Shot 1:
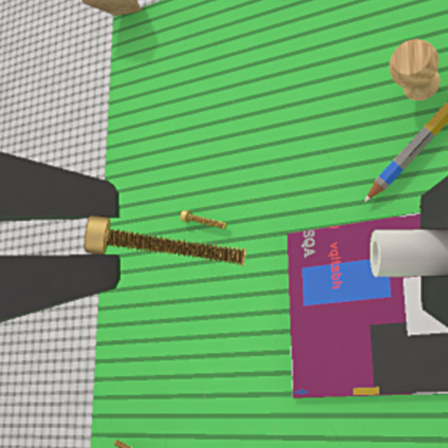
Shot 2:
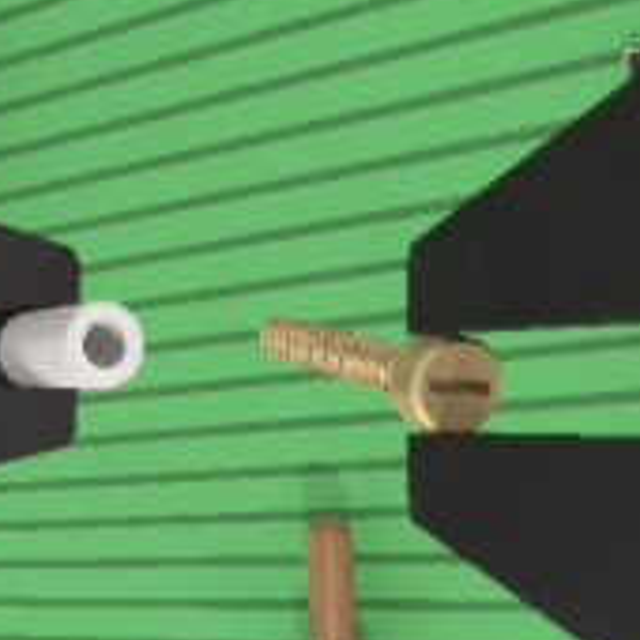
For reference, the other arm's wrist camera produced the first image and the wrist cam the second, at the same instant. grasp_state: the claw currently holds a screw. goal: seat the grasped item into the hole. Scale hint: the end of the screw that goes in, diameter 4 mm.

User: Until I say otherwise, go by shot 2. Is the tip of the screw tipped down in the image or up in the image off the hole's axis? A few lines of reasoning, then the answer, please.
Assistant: Tip at [277, 335]
30 mm back along its center line: [448, 383]
If it were straight, that would be at [488, 319]
The difference has a component of 60.4 px down in the image
At about 13.2 px/mm, that's 60.4 / 13.2 = 4.6 mm
Its tail end leans asin(4.6 / 30) = 9° that way, so its tip points up in the image
=> up
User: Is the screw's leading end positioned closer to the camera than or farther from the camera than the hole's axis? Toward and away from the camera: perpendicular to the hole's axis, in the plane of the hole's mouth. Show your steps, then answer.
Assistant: Shot 2: tip at [277, 335], hole at [104, 344]
Shot 1: tip at [244, 257], hole at [375, 253]
Let g be the gap along the axis, d the offset away from shot 2's camera, and s the offset downward in shot 2
s ≈ 0.3 mm
In shot 2 it looks 16.3 mm out along the axis: 0.43 g + 0.9 d = 16.3
In shot 1 it looks 26.9 mm out along the axis: 0.98 g + 0.22 d + 0.02 s = 26.9
Solving: g = 26.2 mm, d = 5.6 mm
=> farther
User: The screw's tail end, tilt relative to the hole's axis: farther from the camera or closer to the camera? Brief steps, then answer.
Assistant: Tip at [277, 335]
30 mm back along its center line: [448, 383]
If it were straight, that would be at [488, 319]
The difference has a component of 38.4 px closer to the camera
At about 10.7 px/mm, that's 38.4 / 10.7 = 3.6 mm
Its tail end leans asin(3.6 / 30) = 7° that way, so its tip points farther from the camera
=> closer
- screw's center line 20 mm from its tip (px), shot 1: [147, 242]
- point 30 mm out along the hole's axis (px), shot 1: [225, 256]
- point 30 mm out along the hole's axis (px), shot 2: [246, 333]
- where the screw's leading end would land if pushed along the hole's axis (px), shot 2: [150, 344]
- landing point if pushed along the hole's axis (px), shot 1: [369, 255]
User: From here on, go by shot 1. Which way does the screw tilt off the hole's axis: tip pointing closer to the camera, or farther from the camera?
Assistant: farther
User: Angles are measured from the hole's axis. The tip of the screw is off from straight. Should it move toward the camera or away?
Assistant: toward
